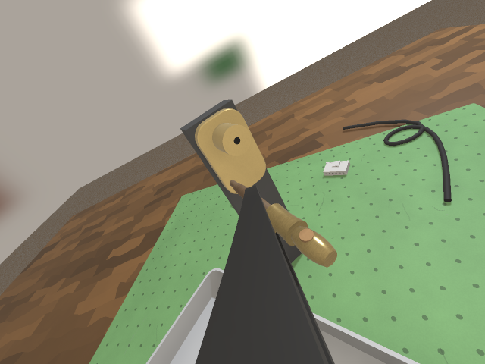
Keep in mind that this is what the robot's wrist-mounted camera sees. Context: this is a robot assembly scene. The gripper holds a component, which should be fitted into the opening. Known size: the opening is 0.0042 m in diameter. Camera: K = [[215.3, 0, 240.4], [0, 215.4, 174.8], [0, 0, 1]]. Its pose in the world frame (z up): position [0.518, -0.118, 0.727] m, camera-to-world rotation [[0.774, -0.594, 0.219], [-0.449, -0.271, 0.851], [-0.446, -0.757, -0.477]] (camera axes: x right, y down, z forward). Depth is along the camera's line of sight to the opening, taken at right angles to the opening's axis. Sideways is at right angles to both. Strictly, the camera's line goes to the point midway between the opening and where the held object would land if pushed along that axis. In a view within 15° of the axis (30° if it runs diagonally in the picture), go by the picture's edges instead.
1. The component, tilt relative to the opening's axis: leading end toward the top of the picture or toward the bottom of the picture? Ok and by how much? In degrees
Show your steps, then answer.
Leading end at x=232, y=182
50 mm back along its center line: x=290, y=228
If it were straight, that would be at x=288, y=223
The difference has a component of 3.6 px toward the bottom of the picture
At about 2.65 px/mm, that's 3.6 / 2.65 = 1.4 mm
Its back end leans asin(1.4 / 50) = 2° that way, so its leading end points toward the top of the picture
Final answer: 2 degrees up
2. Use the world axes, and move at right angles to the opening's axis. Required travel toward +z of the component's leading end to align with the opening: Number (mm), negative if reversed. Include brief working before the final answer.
Move toward the bottom of the picture ≈ -22.6 mm, along [-0.87, 0.00, -0.49]
Move further from the camera ≈ -6.5 mm, along [0.49, 0.00, -0.87]
z: -22.6 × -0.49 + -6.5 × -0.87 = 16.7 mm
Final answer: 16.7
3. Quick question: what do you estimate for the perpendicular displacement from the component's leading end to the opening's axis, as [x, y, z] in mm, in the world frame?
[16.5, 0.0, 16.7]
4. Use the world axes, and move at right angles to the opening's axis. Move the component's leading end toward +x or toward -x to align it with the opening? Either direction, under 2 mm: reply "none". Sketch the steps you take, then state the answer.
Move toward the bottom of the picture ≈ -22.6 mm, along [-0.87, 0.00, -0.49]
Move further from the camera ≈ -6.5 mm, along [0.49, 0.00, -0.87]
x: -22.6 × -0.87 + -6.5 × 0.49 = 16.5 mm
Final answer: +x
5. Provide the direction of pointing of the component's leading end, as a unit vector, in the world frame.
[0.00, 1.00, 0.06]
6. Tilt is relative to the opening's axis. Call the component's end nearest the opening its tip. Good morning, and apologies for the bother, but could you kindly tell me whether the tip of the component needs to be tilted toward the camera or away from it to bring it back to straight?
Away
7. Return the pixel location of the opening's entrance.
x=237, y=140
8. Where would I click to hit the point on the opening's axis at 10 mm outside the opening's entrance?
x=245, y=143
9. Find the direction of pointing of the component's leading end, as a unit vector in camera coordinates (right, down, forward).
[-0.48, -0.31, 0.82]
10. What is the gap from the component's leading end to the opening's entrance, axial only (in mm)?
5.7
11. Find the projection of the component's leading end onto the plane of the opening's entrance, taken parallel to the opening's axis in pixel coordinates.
x=228, y=179
